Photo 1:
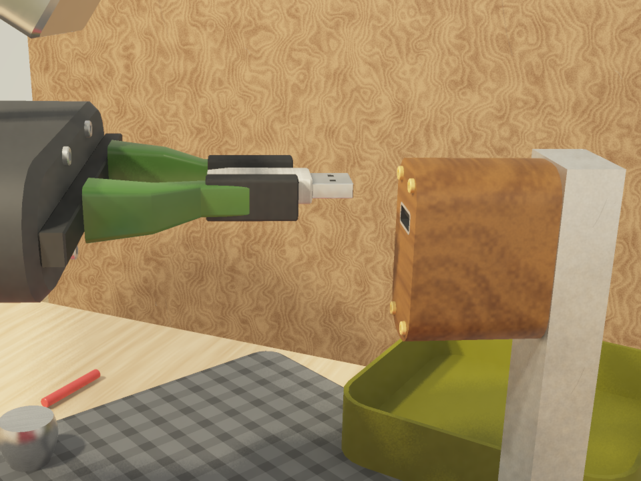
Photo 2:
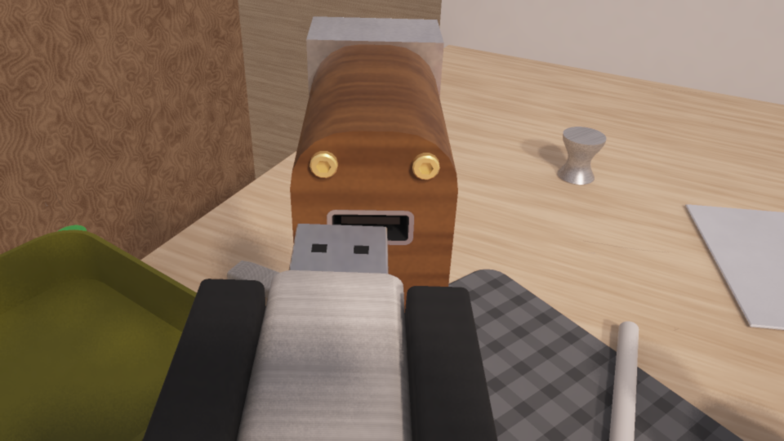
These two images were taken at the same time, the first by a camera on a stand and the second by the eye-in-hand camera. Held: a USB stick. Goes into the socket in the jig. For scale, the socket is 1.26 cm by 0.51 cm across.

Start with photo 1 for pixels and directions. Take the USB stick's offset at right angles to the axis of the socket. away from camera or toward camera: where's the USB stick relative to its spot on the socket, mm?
away from camera, 1.4 mm
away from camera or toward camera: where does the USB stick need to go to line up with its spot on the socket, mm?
toward camera, 1.4 mm
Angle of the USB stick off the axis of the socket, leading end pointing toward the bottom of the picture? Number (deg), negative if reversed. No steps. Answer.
0.0
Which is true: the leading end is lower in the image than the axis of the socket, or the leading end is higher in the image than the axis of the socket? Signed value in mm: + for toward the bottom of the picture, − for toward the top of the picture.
-9.6
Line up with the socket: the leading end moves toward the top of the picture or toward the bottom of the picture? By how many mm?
Down, 9.6 mm
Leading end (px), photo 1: (350, 185)
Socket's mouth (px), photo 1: (405, 217)
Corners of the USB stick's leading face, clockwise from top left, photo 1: (348, 172), (353, 183), (353, 198), (347, 187)
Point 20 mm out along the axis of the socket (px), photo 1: (337, 218)
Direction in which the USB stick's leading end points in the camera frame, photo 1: [0.99, -0.01, 0.11]
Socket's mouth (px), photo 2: (370, 227)
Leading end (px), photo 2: (342, 238)
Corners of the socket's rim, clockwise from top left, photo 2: (331, 214), (409, 215), (408, 240), (332, 239)
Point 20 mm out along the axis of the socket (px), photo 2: (369, 307)
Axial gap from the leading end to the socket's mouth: 15.9 mm
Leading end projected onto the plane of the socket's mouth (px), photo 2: (346, 180)
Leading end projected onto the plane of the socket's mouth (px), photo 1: (404, 185)
